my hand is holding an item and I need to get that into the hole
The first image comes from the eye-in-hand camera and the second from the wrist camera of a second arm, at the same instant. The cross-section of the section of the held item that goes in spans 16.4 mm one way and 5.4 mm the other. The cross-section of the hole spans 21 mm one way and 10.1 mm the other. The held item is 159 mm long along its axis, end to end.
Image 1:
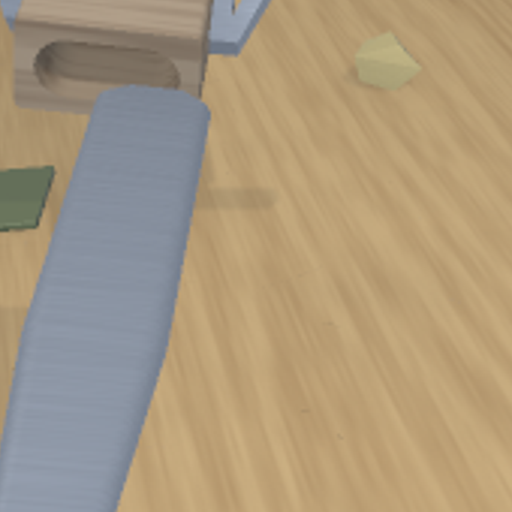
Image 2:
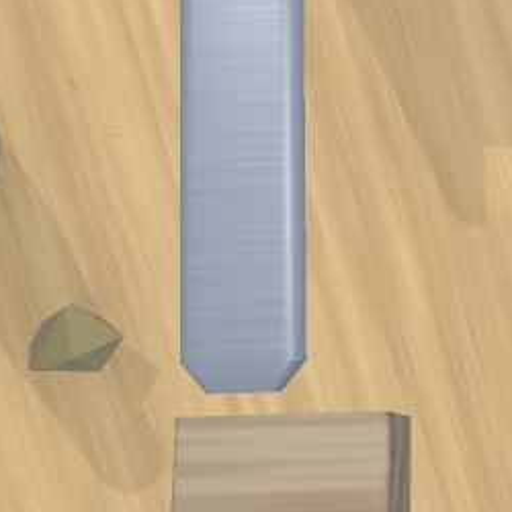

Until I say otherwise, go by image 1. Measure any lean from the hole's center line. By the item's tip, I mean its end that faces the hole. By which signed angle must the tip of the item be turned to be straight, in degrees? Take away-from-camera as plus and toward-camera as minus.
-7°
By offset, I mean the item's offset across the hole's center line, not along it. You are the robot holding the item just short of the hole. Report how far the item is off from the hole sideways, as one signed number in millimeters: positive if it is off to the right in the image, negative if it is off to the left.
+7.6 mm
